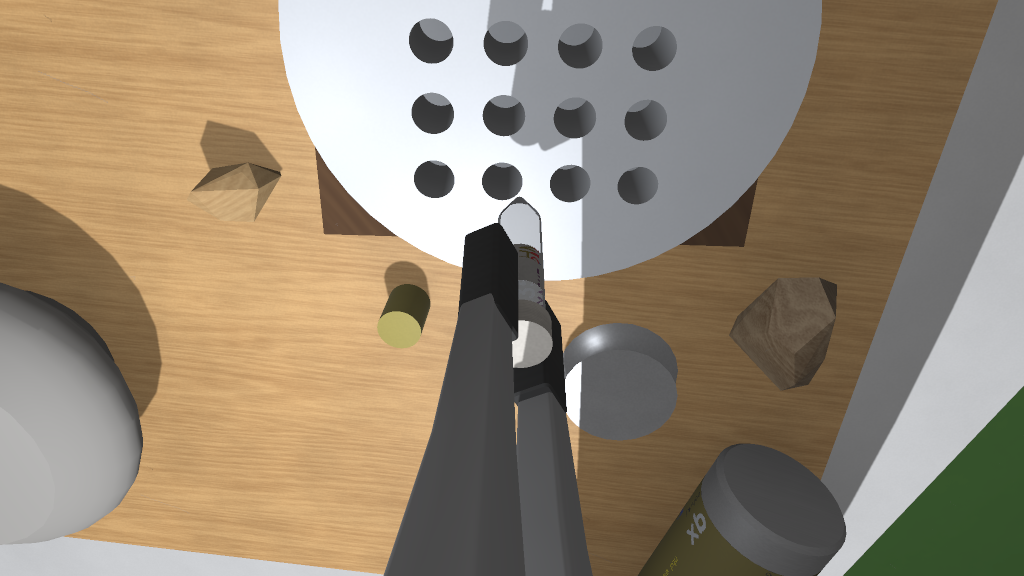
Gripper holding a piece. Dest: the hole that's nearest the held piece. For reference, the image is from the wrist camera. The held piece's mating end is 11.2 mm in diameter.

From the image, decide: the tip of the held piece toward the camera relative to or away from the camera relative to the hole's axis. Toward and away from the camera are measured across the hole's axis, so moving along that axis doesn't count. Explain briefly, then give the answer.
Tip at (519, 201), hole at (502, 181)
Gap along the axis ≈ 17.9 mm
Pushed straight in, it lands at (519, 175)
Its miss has a component of 6.9 px toward the camera
Scale that way ≈ 3.2 px/mm
Offset = 6.9 / 3.2 = 2.2 mm
Final answer: toward
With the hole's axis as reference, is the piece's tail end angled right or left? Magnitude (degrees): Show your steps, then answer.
Tip at (519, 201)
50 mm back along its center line: (520, 323)
If it were straight, that would be at (519, 299)
The difference has a component of 1.4 px right
At about 4.64 px/mm, that's 1.4 / 4.64 = 0.3 mm
Its tail end leans asin(0.3 / 50) = 0° that way
Final answer: 0°
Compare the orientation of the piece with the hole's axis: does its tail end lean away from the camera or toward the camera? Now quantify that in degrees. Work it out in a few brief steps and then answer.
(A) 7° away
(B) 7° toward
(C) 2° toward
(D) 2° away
Tip at (519, 201)
50 mm back along its center line: (520, 323)
If it were straight, that would be at (519, 299)
The difference has a component of 24.3 px away from the camera
At about 3.9 px/mm, that's 24.3 / 3.9 = 6.2 mm
Its tail end leans asin(6.2 / 50) = 7° that way, so its tip points toward the camera
Final answer: A
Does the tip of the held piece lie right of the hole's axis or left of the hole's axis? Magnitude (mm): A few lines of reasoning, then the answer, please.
Tip at (519, 201), hole at (502, 181)
Gap along the axis ≈ 17.9 mm
Pushed straight in, it lands at (519, 175)
Its miss has a component of 16.9 px right
Scale that way ≈ 3.46 px/mm
Offset = 16.9 / 3.46 = 4.9 mm
Final answer: 4.9 mm right
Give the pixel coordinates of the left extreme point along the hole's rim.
(481, 181)
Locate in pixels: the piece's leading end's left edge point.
(514, 201)
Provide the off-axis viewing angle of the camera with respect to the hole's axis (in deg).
23
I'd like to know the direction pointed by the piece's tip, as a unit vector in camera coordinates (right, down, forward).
[0.00, -0.61, 0.79]
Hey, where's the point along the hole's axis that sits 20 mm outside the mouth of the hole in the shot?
(500, 211)
